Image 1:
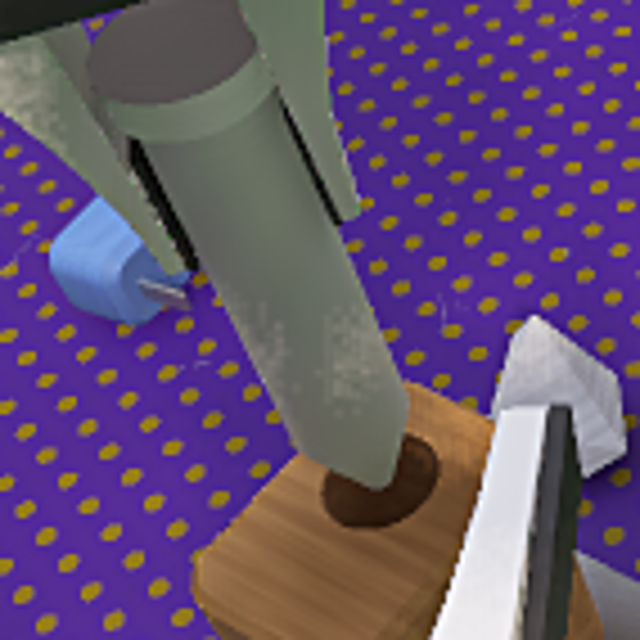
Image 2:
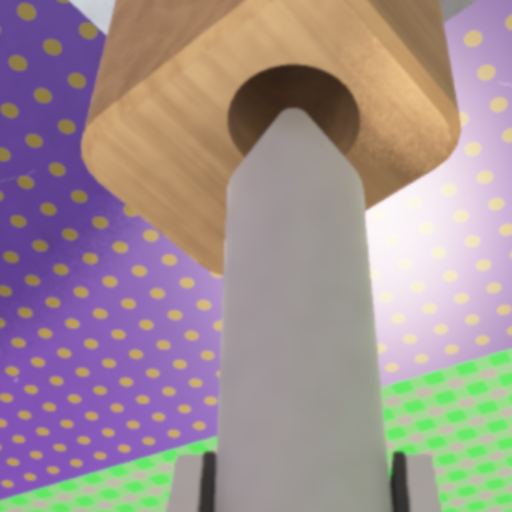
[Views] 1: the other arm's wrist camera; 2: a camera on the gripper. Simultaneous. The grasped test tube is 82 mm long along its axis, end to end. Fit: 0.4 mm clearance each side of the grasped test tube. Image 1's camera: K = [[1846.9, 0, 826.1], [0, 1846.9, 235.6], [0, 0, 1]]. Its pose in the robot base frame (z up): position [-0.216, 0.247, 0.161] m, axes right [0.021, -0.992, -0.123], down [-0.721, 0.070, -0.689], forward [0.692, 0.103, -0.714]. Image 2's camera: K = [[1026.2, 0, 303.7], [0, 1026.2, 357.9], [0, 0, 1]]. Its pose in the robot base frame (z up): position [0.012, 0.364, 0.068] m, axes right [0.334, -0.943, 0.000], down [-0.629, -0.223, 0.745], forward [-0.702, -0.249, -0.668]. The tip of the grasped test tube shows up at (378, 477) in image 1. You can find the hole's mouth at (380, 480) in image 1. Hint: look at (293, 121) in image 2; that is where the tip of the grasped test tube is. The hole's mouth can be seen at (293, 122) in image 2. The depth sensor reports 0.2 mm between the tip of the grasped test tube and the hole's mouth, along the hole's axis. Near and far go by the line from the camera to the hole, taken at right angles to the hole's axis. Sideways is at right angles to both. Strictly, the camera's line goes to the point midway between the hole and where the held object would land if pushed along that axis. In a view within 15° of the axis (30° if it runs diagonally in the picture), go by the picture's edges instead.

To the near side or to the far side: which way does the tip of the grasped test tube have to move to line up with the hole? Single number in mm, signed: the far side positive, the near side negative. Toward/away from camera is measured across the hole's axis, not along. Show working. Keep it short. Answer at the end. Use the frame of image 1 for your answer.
Image 1: tip at (378, 477), hole at (380, 480)
Image 2: tip at (293, 121), hole at (293, 122)
Let g be the gap along the axis, d the offset away from image 1's camera, and s the offset to the right in image 1
s ≈ 0.0 mm
In image 1 it looks 0.4 mm out along the axis: 0.66 g + 0.75 d = 0.4
In image 2 it looks -0.2 mm out along the axis: 0.58 g - 0.8 d - 0.17 s = -0.2
Solving: g = 0.2 mm, d = 0.4 mm
Answer: -0.4
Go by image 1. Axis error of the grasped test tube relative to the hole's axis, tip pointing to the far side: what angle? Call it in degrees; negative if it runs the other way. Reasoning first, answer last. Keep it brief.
Tip at (378, 477)
50 mm back along its center line: (268, 241)
If it were straight, that would be at (257, 233)
The difference has a component of 10.8 px to the near side
At about 5.36 px/mm, that's 10.8 / 5.36 = 2.0 mm
Its rear end leans asin(2.0 / 50) = 2° that way, so its tip points to the far side
Answer: 2
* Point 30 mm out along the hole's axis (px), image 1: (311, 343)
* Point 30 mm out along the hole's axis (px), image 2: (291, 286)
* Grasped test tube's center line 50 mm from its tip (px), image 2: (301, 444)
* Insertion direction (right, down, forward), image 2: [0.00, -0.74, 0.67]
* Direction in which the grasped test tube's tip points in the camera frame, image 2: [-0.02, -0.77, 0.64]
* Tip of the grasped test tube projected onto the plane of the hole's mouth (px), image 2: (293, 120)
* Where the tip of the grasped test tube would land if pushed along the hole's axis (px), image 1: (379, 478)
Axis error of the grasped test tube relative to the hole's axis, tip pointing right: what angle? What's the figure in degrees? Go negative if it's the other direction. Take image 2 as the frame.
-1
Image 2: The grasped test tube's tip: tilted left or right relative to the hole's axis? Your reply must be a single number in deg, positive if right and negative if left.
-1
